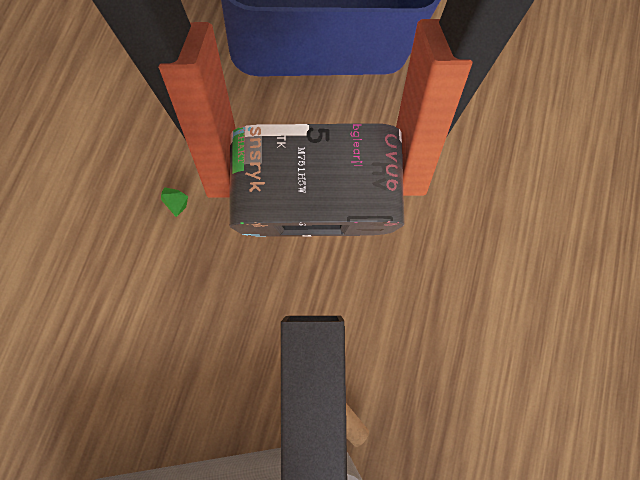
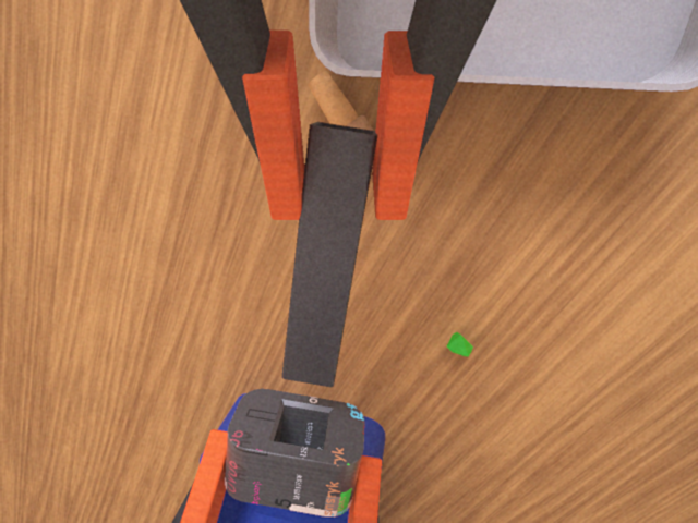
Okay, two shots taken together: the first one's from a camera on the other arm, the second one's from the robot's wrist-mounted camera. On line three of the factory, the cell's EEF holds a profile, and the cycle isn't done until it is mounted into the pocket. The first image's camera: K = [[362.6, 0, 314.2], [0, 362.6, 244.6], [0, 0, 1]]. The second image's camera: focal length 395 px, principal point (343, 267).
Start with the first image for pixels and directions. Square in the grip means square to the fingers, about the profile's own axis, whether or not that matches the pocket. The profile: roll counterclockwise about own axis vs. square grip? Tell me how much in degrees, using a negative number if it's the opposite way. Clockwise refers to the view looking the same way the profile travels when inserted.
-5

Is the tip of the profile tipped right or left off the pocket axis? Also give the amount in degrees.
0°

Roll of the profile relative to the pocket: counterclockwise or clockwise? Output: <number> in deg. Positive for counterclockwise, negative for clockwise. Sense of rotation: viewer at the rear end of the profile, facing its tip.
0

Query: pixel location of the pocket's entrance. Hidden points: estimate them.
(311, 230)

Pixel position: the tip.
(312, 318)

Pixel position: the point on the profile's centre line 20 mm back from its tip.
(313, 400)

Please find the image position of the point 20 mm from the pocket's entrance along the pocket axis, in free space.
(312, 308)

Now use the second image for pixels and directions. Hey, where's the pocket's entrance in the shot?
(303, 423)

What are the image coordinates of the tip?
(311, 366)

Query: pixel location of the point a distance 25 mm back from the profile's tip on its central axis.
(322, 292)

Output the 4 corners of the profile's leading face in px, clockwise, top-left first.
(291, 348), (338, 356), (333, 387), (280, 378)

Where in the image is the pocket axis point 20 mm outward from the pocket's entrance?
(310, 373)

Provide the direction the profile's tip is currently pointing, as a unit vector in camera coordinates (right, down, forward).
[-0.15, 0.91, 0.39]

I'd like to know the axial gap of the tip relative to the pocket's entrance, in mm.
22.4

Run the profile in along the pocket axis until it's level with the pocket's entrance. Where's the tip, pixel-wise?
(303, 423)

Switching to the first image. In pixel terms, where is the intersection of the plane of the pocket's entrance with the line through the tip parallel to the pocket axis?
(312, 230)
